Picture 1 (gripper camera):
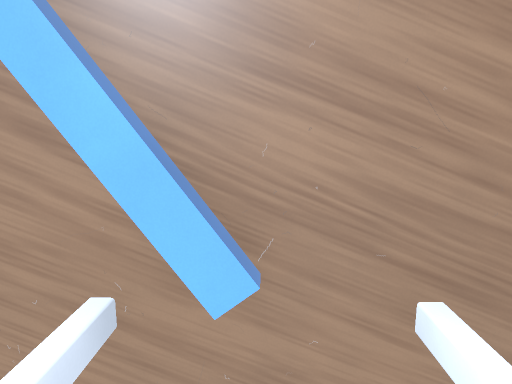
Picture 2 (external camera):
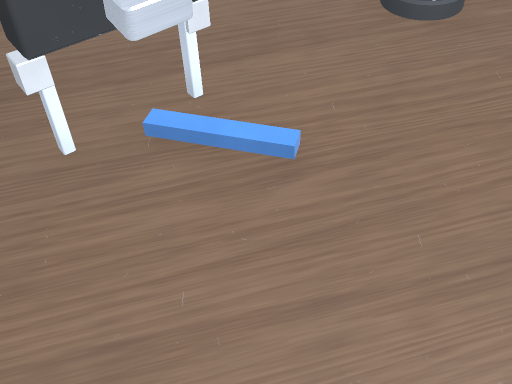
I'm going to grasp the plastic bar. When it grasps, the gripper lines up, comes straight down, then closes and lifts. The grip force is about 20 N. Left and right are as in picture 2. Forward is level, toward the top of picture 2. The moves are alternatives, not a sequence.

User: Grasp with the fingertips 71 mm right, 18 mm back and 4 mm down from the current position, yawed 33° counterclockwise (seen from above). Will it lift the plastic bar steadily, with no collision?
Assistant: Yes

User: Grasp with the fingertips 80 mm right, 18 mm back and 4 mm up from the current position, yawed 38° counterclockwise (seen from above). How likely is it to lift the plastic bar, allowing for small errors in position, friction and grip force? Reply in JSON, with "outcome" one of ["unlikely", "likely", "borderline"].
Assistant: {"outcome": "borderline"}

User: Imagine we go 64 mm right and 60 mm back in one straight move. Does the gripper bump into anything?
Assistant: Yes.

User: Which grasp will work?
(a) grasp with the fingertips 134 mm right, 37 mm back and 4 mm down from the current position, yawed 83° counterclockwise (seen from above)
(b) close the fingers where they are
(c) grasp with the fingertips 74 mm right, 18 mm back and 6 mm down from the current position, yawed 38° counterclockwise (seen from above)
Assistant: (c)

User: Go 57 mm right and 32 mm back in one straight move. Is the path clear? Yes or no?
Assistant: Yes

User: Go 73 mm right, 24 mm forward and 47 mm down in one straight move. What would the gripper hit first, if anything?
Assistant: The table

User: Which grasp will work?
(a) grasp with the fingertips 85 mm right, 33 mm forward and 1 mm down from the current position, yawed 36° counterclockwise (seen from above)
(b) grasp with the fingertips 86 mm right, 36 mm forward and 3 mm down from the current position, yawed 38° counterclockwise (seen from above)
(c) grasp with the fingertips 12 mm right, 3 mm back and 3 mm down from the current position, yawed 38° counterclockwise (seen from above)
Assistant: (c)

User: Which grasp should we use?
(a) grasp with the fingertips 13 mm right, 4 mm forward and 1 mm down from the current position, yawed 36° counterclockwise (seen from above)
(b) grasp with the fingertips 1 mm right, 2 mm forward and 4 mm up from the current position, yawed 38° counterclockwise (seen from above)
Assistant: (a)

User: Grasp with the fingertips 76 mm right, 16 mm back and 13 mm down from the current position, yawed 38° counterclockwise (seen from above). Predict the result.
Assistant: A finger hits the table on the way in.
